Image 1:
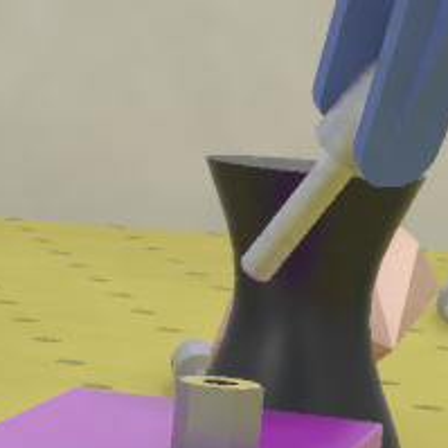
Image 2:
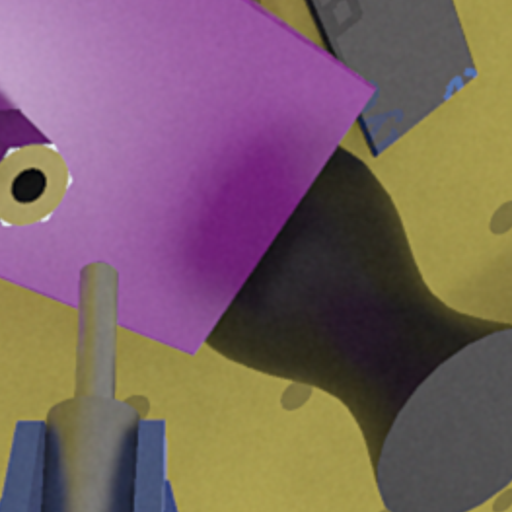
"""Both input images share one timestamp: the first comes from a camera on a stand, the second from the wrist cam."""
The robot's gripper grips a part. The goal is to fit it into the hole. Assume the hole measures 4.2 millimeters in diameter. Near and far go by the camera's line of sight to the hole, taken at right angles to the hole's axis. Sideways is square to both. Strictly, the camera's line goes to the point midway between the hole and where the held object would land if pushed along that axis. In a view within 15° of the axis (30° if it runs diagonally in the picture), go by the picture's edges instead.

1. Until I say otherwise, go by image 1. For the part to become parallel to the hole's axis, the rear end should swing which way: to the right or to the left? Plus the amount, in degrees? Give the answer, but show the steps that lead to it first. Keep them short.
Leading end at (252, 273)
10 mm back along its center line: (304, 208)
If it were straight, that would be at (260, 186)
The difference has a component of 45.0 px to the right
At about 8.72 px/mm, that's 45.0 / 8.72 = 5.2 mm
Its rear end leans asin(5.2 / 10) = 31° that way, so its leading end points to the left
So: left, 31°

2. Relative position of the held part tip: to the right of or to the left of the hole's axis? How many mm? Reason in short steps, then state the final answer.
Leading end at (252, 273), hole at (220, 382)
Gap along the axis ≈ 12.6 mm
Pushed straight in, it lands at (241, 380)
Its miss has a component of 20.9 px to the right
Scale that way ≈ 8.61 px/mm
Offset = 20.9 / 8.61 = 2.4 mm
So: right, 2.4 mm

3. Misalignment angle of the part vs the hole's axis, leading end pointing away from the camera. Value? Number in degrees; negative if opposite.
17

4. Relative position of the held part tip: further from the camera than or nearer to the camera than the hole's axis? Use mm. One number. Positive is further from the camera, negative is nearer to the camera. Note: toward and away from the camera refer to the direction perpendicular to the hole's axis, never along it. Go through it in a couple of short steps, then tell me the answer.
Image 1: leading end at (252, 273), hole at (220, 382)
Image 2: leading end at (99, 269), hole at (28, 185)
Let g be the gap along the axis, d the offset away from image 1's camera, and s the offset to the right in image 1
s ≈ 2.4 mm
In image 1 it looks 13.0 mm out along the axis: 0.99 g + 0.13 d = 13.0
In image 2 it looks 11.0 mm out along the axis: 0.61 g + 0.7 d + 0.38 s = 11.0
Solving: g = 12.7 mm, d = 3.4 mm
So: 3.4
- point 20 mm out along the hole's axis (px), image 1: (237, 209)
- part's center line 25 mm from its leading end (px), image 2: (91, 484)
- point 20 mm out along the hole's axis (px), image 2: (115, 279)
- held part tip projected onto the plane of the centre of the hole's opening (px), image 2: (46, 211)
